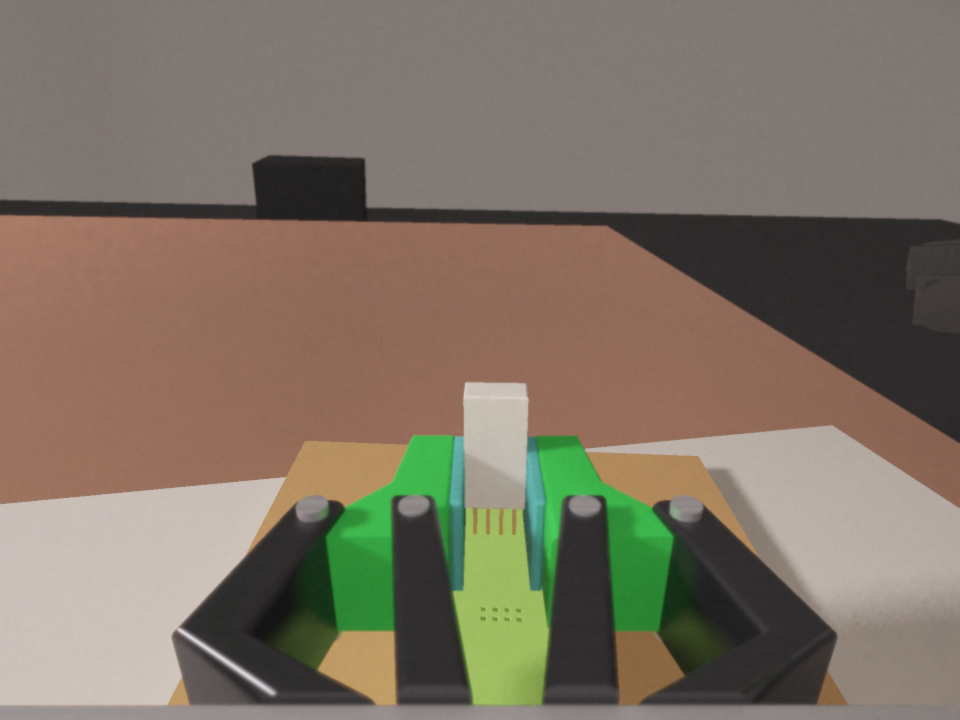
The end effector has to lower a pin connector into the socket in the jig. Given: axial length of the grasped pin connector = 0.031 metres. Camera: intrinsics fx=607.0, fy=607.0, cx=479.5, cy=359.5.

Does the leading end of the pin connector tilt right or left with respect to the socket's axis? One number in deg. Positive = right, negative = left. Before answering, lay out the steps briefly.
Leading end at (494, 529)
30 mm back along its center line: (496, 392)
If it were straight, that would be at (503, 392)
The difference has a component of 7.0 px left
At about 5.64 px/mm, that's 7.0 / 5.64 = 1.2 mm
Its top leans asin(1.2 / 30) = 2° that way, so its leading end points right
Answer: +2

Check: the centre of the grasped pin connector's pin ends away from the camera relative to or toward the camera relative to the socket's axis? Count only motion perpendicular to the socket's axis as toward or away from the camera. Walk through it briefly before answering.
Leading end at (494, 529), socket at (501, 613)
Gap along the axis ≈ 23.2 mm
Pushed straight in, it lands at (488, 617)
Its miss has a component of 5.0 px toward the camera
Scale that way ≈ 3.66 px/mm
Offset = 5.0 / 3.66 = 1.4 mm
Answer: toward
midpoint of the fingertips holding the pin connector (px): (494, 476)
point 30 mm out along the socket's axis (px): (510, 497)
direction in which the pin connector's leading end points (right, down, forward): [0.00, 0.92, 0.39]
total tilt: 2°
